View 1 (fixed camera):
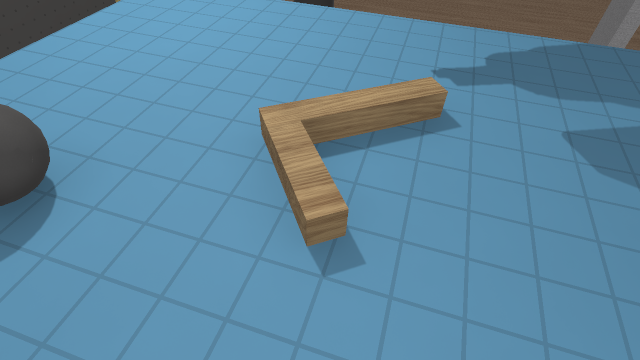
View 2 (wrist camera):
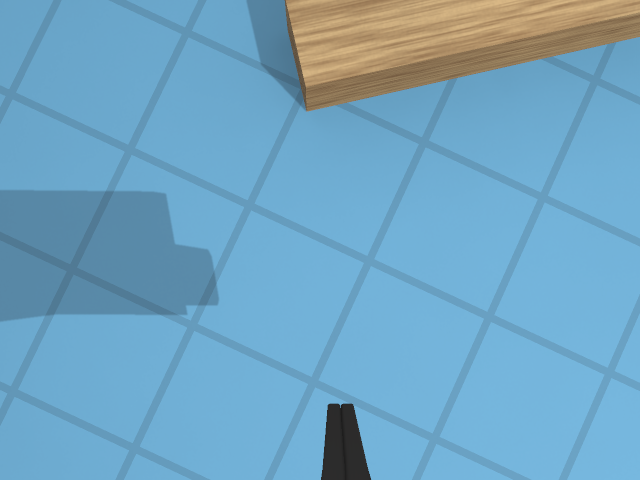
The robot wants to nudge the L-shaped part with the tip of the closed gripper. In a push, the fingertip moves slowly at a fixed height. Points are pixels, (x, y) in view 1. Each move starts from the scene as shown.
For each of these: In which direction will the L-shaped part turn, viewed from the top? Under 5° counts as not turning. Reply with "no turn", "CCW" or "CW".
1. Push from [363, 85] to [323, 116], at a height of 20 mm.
no turn
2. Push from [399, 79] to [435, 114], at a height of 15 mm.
CW
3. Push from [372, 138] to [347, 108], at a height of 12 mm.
CCW
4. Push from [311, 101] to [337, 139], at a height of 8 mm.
no turn
